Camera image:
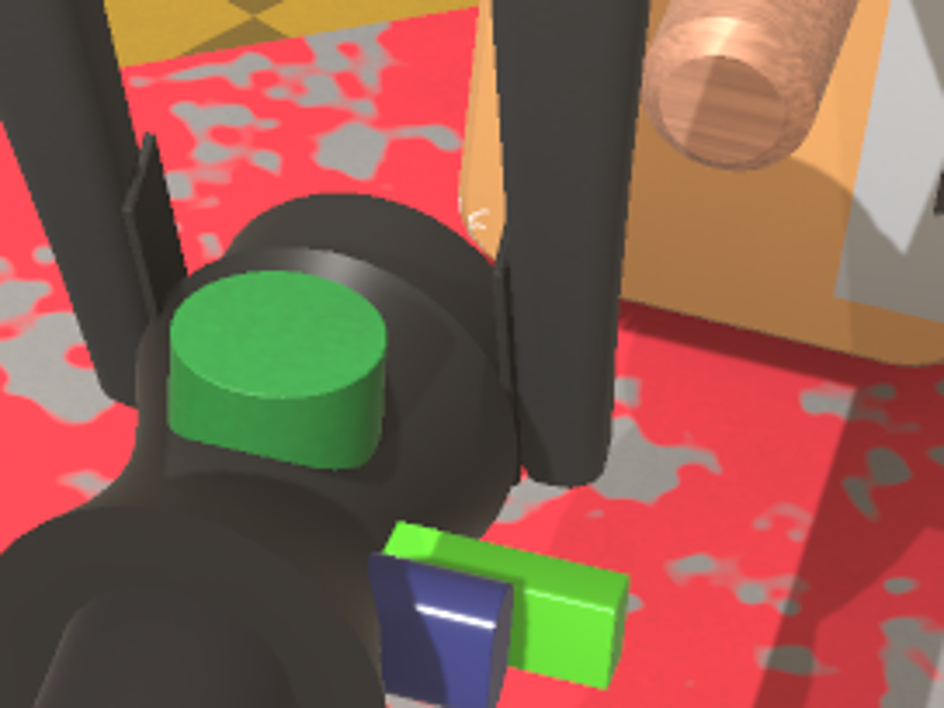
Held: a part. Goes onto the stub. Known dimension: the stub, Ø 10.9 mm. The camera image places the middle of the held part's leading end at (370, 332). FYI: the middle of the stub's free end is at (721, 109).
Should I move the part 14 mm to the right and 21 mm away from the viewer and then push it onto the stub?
No. That move goes the wrong way. Move the part 14 mm to the right and 21 mm toward the viewer. Then guide it straight on.
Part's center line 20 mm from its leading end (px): (267, 520)
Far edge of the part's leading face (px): (319, 448)
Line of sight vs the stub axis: 34°
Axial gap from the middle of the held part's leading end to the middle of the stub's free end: 8 mm
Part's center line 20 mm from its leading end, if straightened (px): (269, 528)
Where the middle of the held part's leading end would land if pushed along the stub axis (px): (406, 260)
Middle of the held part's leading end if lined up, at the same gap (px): (691, 181)
